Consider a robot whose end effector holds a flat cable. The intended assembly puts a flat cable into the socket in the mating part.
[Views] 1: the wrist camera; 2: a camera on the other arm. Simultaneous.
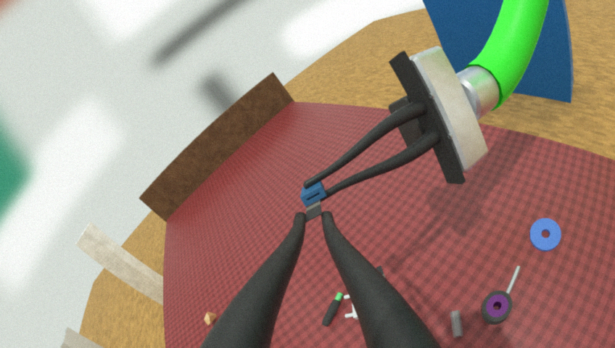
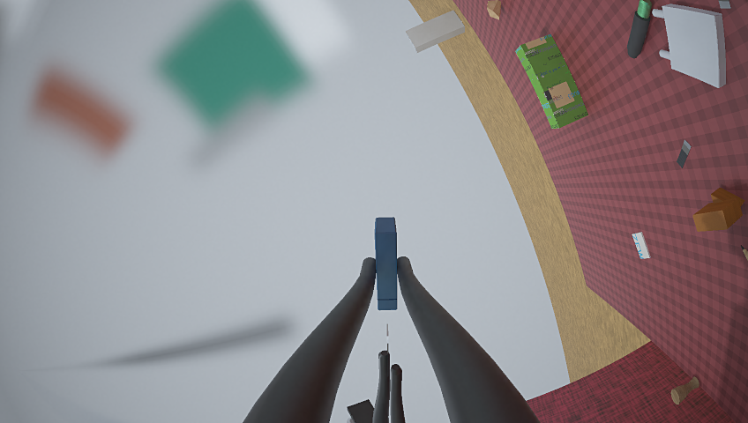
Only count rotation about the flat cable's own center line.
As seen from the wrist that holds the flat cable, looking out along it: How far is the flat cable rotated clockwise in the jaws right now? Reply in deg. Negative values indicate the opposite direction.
-27
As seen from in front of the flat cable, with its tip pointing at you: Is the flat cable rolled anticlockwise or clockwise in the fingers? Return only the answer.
Clockwise
